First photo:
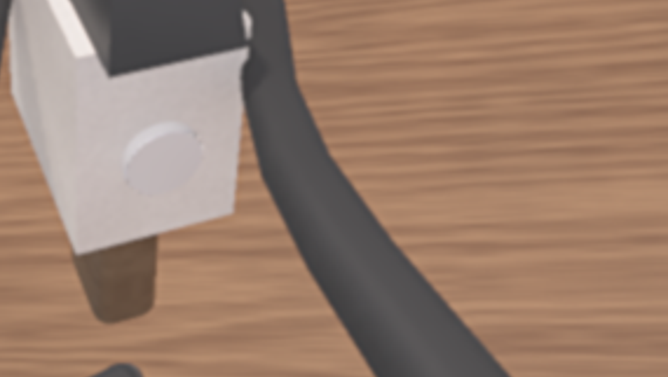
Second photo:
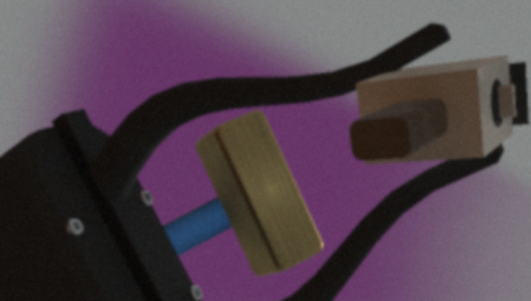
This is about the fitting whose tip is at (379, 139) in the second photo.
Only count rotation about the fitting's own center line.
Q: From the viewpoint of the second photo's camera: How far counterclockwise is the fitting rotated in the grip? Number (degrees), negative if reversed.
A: -21
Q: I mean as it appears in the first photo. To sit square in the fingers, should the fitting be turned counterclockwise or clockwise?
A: clockwise
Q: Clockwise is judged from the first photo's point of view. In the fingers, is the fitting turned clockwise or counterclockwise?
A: counterclockwise
